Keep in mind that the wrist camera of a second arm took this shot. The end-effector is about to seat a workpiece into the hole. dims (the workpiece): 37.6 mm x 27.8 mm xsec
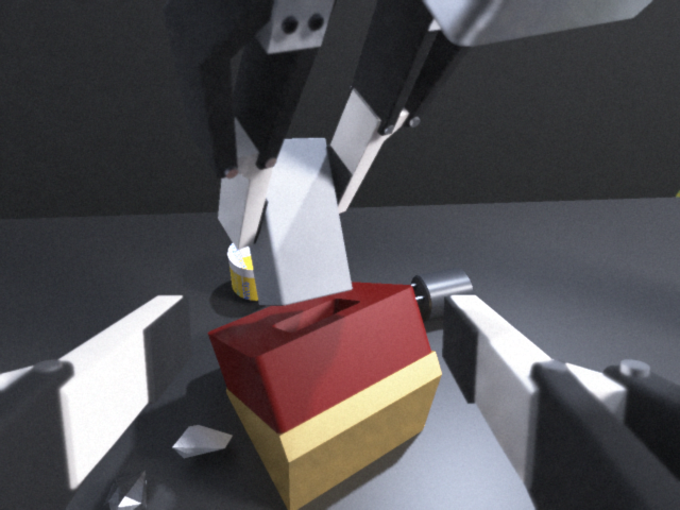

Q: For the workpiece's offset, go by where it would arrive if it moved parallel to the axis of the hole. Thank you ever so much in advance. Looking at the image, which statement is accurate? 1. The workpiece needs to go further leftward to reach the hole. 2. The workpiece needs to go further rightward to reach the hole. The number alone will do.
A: 2
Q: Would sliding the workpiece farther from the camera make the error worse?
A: No
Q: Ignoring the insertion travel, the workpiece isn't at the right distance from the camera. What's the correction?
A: Move it farther from the camera.
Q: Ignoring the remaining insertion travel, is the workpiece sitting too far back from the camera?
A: No.
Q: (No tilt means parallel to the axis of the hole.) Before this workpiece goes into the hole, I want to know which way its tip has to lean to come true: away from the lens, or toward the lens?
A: Away from the lens
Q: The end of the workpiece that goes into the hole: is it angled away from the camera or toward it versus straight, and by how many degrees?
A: Toward the camera, 6°
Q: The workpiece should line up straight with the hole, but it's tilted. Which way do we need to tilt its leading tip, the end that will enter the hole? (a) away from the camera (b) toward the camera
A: a
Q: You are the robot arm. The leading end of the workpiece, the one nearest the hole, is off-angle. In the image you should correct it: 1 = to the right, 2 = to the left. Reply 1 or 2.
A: 1
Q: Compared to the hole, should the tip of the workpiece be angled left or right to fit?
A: Right.
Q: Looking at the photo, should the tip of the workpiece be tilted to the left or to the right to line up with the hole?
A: To the right.
